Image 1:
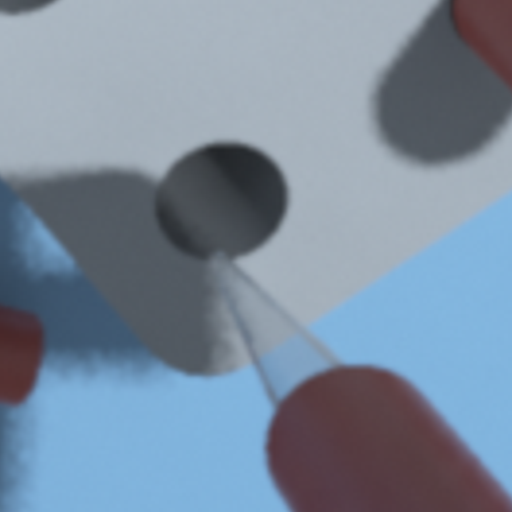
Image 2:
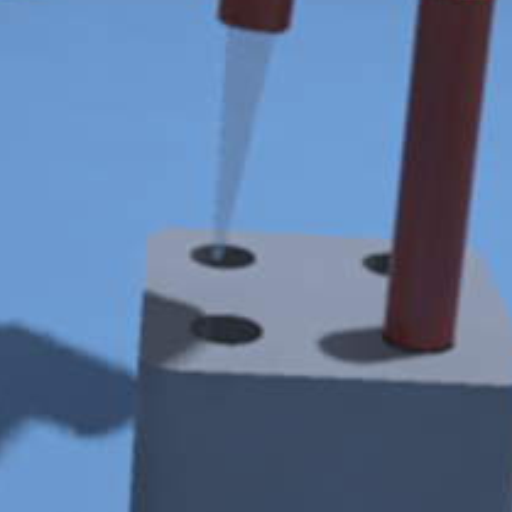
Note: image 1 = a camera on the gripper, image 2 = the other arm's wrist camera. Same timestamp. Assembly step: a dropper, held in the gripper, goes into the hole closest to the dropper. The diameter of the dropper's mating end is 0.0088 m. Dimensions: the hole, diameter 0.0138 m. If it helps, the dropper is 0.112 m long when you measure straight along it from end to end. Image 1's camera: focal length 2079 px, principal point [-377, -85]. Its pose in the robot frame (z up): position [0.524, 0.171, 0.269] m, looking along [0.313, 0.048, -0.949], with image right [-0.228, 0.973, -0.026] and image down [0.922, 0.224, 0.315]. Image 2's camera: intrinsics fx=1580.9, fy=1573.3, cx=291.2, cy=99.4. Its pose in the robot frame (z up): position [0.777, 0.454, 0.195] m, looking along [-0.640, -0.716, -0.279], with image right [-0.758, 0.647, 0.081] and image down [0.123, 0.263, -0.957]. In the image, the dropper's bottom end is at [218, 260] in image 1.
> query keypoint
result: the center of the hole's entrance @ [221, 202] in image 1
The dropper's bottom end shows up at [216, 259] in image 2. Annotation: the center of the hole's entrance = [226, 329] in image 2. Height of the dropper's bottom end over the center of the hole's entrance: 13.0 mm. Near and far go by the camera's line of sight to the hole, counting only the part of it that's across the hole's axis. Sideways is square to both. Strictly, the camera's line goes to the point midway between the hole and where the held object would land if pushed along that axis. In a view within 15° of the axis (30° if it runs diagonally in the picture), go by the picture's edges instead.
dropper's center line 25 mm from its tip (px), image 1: [286, 355]
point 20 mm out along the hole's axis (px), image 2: [234, 228]
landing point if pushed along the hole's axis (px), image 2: [211, 323]
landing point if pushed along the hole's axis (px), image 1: [187, 201]
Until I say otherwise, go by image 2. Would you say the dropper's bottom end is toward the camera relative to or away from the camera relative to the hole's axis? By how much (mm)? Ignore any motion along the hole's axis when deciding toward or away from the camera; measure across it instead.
2 mm away
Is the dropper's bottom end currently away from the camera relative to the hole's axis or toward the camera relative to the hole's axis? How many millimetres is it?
2 mm away
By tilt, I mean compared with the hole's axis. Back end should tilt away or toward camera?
toward
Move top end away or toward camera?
toward
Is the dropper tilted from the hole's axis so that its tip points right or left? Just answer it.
left
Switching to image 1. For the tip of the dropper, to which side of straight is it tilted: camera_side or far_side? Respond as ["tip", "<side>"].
["tip", "far_side"]
